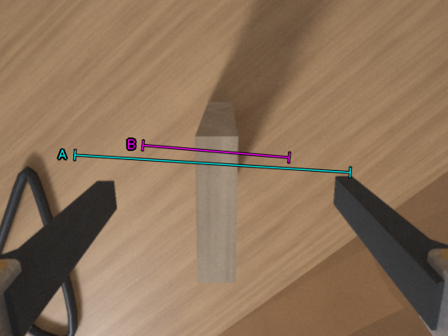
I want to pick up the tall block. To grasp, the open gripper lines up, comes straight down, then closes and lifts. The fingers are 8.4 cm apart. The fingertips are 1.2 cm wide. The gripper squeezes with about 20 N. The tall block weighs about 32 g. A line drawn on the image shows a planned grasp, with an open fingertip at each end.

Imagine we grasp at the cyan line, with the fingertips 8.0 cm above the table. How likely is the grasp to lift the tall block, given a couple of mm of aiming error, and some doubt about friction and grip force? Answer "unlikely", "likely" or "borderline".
unlikely
